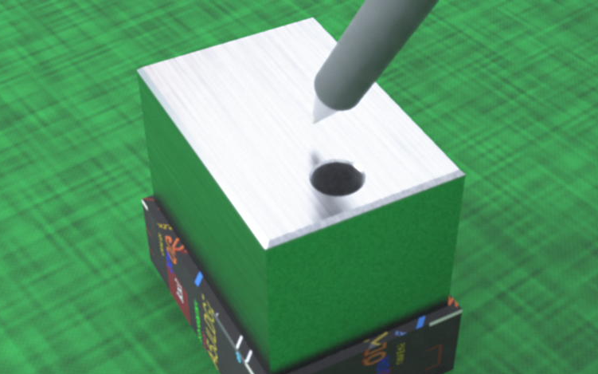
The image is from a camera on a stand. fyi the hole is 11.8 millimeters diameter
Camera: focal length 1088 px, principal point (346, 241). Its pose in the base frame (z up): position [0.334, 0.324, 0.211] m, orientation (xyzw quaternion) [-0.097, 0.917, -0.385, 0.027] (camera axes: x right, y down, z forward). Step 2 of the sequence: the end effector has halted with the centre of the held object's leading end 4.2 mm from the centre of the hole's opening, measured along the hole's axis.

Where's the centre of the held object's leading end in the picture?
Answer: (313, 122)
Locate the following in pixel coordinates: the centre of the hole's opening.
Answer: (337, 177)
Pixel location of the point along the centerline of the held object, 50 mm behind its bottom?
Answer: (394, 10)
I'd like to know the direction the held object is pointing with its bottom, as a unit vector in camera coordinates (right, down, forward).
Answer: [-0.33, 0.33, 0.88]
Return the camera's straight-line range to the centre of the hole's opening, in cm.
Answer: 24.3 cm
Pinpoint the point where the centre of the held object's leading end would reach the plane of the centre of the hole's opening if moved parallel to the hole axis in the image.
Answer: (313, 136)
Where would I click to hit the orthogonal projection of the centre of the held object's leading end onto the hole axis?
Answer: (337, 162)
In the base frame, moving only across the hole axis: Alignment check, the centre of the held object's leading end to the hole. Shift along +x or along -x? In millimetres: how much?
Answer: -x, 8.5 mm
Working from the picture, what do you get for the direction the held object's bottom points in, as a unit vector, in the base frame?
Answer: [0.39, -0.33, -0.86]
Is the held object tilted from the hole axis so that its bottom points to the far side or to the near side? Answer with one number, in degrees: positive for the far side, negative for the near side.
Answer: 25
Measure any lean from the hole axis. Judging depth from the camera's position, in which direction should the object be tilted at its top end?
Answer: Away from the camera's position
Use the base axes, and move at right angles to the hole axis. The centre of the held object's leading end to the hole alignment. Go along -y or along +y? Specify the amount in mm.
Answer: +y, 12.8 mm
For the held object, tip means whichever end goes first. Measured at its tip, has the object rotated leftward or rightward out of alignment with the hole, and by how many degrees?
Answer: Leftward, 18°
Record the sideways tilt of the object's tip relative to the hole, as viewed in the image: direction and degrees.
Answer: Left, 18°
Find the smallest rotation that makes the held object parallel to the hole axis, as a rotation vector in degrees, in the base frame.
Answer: [20, 23, 0]
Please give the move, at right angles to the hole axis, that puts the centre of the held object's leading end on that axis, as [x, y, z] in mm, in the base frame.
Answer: [-8.5, 12.8, 0.0]
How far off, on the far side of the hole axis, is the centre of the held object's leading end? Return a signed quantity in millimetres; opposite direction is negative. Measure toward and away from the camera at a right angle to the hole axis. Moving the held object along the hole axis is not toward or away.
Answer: 14.3
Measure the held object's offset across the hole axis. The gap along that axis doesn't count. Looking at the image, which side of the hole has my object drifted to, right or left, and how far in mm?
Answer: Left, 5.7 mm
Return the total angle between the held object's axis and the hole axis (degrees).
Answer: 31°
